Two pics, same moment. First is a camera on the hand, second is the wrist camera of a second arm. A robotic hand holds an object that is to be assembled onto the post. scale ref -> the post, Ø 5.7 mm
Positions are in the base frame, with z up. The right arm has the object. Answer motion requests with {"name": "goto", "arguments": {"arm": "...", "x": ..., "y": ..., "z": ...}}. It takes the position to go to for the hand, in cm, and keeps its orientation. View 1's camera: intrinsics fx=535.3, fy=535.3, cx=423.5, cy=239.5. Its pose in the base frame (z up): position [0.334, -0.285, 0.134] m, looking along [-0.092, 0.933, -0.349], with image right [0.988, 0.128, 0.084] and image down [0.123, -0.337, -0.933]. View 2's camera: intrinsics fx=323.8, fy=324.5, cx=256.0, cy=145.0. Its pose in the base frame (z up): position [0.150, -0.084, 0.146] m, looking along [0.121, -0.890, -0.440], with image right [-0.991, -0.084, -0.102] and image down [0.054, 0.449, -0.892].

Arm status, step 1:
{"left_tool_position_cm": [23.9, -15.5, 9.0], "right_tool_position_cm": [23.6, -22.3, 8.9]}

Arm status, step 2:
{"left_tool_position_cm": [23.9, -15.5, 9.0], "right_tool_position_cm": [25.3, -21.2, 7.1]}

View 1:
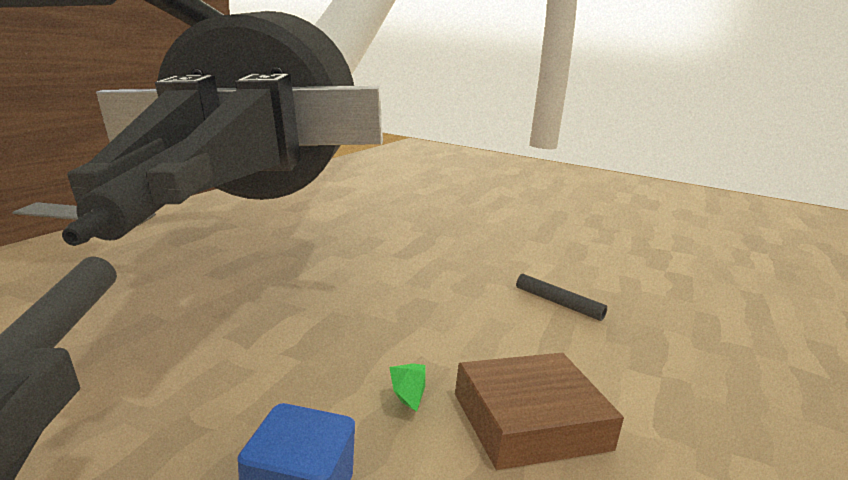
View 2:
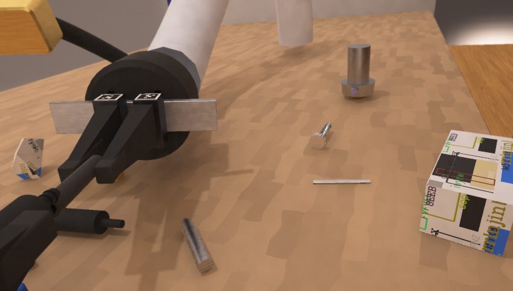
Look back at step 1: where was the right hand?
[23.6, -22.3, 8.9]
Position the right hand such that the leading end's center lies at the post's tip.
{"name": "goto", "arguments": {"arm": "right", "x": 24.7, "y": -21.1, "z": 7.9}}
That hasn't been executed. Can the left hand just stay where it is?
{"name": "goto", "arguments": {"arm": "left", "x": 23.9, "y": -15.5, "z": 9.0}}
